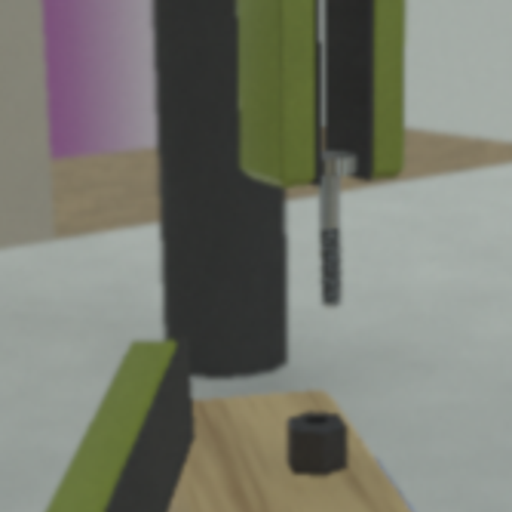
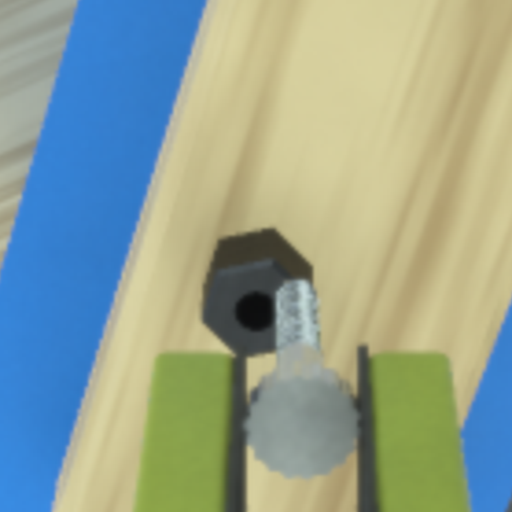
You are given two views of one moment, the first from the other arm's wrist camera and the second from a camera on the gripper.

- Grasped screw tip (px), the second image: x=296, y=298
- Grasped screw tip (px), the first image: x=331, y=303
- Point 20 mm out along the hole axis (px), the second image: x=252, y=427
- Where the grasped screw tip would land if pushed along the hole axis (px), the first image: x=332, y=444
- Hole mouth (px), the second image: x=256, y=311
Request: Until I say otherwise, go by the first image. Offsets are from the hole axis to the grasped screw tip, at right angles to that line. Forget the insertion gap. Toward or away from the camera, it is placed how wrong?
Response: Too much toward the camera
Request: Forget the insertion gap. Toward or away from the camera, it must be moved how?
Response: Away from the camera
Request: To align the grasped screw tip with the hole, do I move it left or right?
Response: Left
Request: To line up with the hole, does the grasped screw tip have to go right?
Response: No
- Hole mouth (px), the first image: x=316, y=420
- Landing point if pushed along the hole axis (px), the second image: x=295, y=194
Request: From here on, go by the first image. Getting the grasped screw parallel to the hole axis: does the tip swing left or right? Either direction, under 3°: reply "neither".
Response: neither
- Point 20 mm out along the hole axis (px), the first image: x=315, y=284
